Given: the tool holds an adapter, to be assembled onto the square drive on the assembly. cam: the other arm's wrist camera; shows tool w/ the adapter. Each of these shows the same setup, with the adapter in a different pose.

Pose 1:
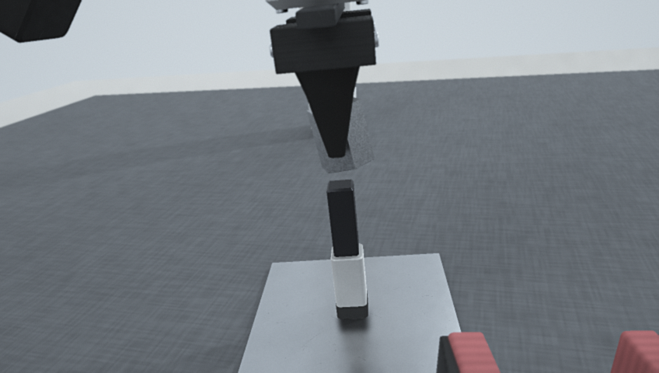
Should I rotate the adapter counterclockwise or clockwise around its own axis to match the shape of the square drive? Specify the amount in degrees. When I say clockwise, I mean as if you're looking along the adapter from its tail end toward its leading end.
clockwise, 16.9°

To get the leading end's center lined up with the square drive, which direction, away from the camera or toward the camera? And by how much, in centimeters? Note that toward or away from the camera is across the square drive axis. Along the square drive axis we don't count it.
away, 0.05 cm

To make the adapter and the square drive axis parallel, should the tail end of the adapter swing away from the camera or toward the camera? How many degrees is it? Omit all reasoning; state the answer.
toward, 4.8°
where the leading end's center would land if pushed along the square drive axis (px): (349, 183)

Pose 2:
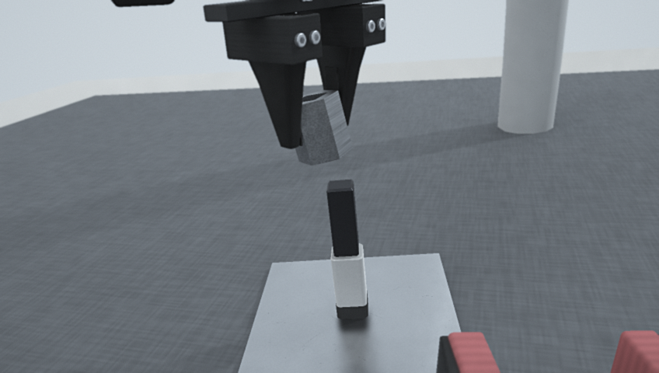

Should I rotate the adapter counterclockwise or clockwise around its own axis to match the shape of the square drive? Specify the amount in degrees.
counterclockwise, 25.9°

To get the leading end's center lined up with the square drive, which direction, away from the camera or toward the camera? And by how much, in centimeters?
toward, 0.40 cm

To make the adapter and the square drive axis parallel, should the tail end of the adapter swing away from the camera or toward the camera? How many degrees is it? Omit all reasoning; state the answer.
toward, 2.5°
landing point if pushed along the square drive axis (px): (328, 182)

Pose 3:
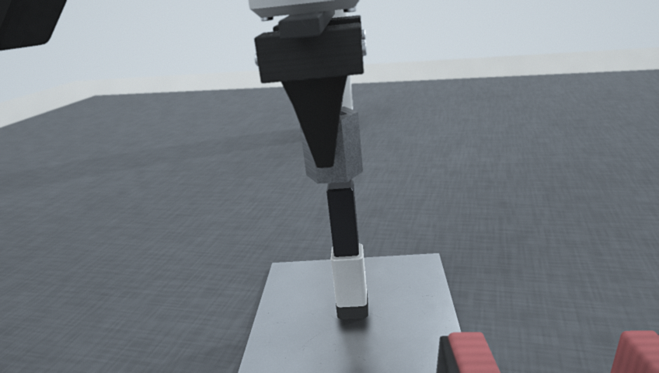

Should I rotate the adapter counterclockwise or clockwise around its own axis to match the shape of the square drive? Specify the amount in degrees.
clockwise, 28.3°

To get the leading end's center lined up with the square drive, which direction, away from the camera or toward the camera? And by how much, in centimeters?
away, 0.62 cm

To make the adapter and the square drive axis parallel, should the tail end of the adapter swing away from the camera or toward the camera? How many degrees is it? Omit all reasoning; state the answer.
0.0°
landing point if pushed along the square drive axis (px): (336, 189)

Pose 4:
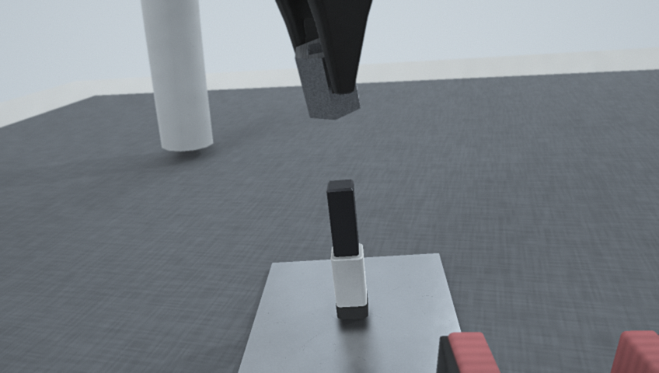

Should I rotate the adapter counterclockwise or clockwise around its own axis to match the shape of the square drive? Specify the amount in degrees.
clockwise, 2.2°

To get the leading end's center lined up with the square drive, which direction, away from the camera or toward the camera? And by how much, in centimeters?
toward, 0.19 cm

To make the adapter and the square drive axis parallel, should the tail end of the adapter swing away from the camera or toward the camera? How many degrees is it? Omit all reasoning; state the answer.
away, 11.9°
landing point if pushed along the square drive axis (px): (342, 182)

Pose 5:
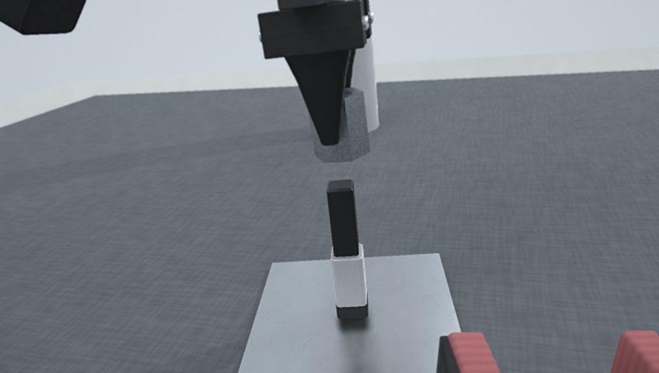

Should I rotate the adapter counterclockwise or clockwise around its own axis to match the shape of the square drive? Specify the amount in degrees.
clockwise, 22.0°

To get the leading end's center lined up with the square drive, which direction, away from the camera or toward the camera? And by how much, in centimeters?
away, 0.02 cm

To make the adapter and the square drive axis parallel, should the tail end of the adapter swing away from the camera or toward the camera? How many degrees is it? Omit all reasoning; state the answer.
toward, 1.3°
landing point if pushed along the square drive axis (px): (345, 183)

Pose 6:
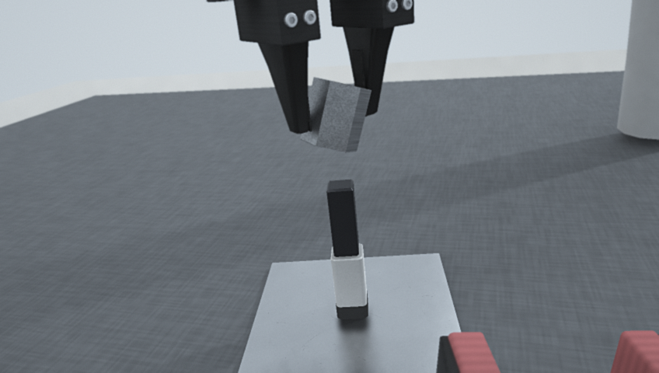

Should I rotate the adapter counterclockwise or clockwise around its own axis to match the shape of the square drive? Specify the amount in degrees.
counterclockwise, 22.8°

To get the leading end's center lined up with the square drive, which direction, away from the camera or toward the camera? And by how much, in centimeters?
away, 0.44 cm

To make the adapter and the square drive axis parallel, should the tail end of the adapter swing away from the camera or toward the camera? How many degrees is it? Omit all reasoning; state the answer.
toward, 9.5°
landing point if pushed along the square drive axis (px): (333, 188)
